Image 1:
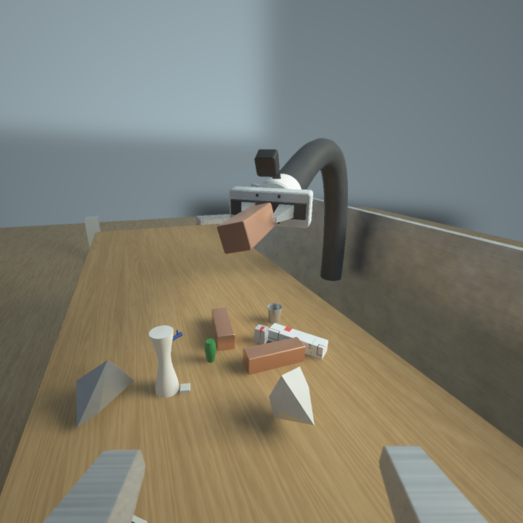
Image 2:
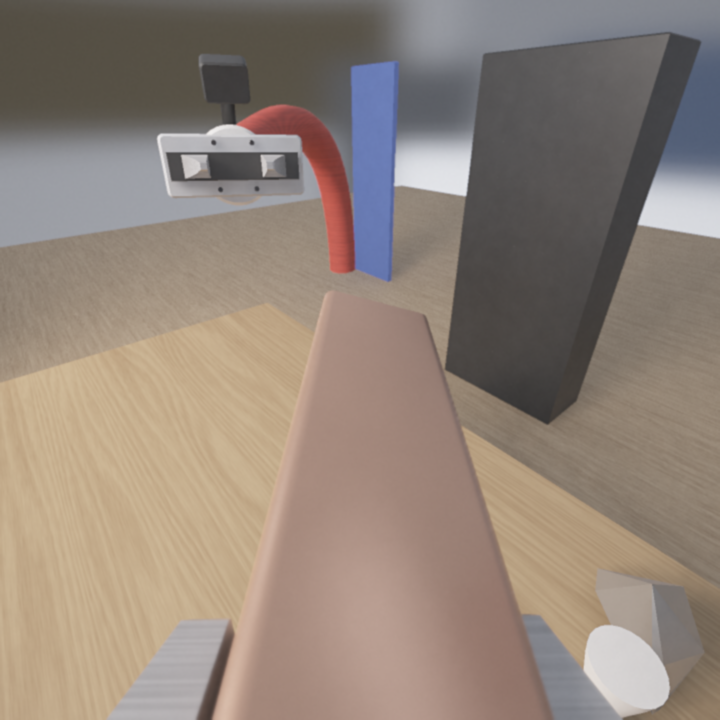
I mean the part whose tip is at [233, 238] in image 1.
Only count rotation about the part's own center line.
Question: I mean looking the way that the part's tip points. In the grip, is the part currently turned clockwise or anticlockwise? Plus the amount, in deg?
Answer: Clockwise, 15 degrees
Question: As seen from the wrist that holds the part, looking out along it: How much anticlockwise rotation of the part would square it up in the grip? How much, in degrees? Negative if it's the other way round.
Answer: 15
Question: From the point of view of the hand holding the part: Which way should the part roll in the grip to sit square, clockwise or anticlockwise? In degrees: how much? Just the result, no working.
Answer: Anticlockwise, 15 degrees
